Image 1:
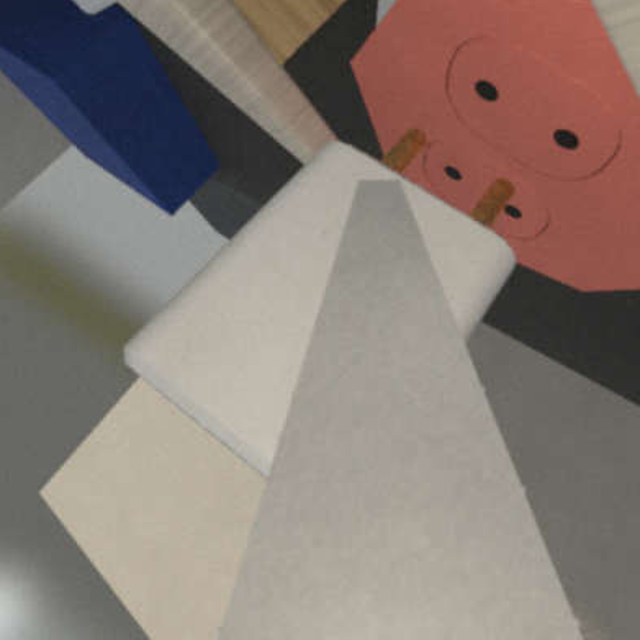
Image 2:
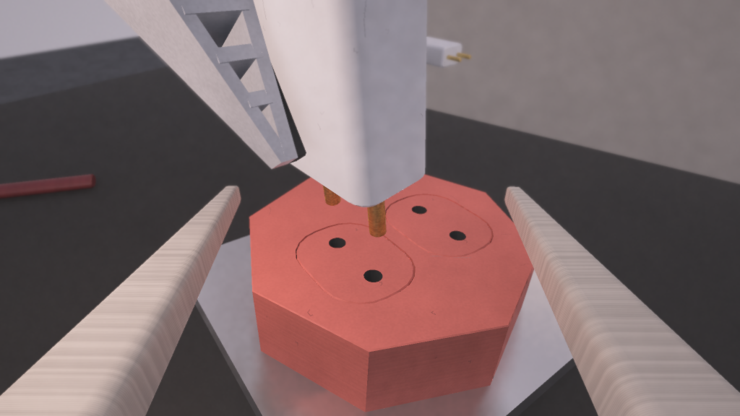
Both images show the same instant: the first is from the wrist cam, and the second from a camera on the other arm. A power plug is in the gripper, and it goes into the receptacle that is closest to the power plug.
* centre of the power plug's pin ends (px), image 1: (460, 160)
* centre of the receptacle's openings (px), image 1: (525, 114)
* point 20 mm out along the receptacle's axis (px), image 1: (475, 184)
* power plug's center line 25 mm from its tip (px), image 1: (386, 253)
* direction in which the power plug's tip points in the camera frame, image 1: [0.57, -0.70, 0.44]
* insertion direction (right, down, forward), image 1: [0.58, -0.75, 0.32]
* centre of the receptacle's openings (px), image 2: (354, 258)
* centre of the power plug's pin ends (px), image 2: (354, 216)
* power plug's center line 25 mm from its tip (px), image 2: (344, 134)
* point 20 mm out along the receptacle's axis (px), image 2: (355, 203)
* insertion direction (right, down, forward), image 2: [-0.04, 0.84, 0.54]
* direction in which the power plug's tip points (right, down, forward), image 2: [0.07, 0.79, 0.61]
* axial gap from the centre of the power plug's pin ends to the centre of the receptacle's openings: 19.4 mm
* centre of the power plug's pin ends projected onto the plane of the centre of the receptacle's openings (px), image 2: (353, 271)
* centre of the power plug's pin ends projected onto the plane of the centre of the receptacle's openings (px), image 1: (512, 92)
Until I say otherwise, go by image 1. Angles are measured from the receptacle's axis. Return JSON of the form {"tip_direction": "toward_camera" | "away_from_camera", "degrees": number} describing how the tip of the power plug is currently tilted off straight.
{"tip_direction": "away_from_camera", "degrees": 8}
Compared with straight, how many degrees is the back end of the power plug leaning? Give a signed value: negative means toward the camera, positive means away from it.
-8°
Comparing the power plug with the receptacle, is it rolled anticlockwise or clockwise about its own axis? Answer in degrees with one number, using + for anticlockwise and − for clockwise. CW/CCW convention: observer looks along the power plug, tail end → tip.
4
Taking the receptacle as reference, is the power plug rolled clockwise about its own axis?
no
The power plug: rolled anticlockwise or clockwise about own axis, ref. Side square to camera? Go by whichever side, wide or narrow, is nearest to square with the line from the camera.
anticlockwise
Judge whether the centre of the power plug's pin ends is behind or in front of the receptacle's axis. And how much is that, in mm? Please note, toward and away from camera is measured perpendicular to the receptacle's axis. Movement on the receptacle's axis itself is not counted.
3.2 mm in front
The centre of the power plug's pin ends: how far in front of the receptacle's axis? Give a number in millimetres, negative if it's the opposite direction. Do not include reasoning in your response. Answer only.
3.2
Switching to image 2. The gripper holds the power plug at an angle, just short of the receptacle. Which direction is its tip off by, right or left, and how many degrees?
Right, 6 degrees
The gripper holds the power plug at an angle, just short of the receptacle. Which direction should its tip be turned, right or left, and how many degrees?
Left, 6 degrees
